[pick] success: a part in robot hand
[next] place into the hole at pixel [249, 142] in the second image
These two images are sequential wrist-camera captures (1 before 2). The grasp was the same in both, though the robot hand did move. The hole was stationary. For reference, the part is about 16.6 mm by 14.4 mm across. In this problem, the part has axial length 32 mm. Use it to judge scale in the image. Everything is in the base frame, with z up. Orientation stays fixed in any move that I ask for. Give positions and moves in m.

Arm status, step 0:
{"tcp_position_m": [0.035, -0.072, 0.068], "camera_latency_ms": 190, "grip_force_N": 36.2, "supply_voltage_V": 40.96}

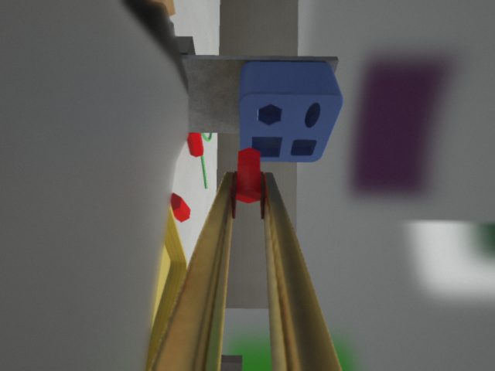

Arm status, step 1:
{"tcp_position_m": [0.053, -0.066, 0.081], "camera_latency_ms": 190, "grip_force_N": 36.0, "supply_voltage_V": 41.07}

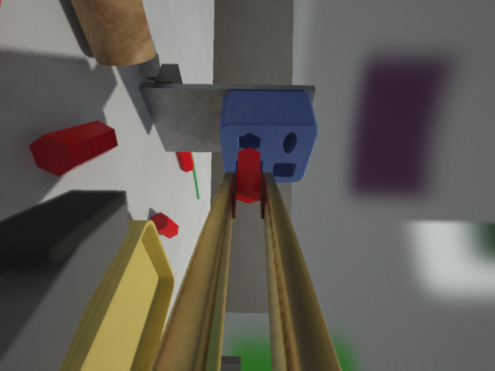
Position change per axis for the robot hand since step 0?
[0.018, 0.006, 0.013]
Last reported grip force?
36.0 N
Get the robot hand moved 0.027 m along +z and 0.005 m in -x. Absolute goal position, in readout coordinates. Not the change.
[0.048, -0.066, 0.108]
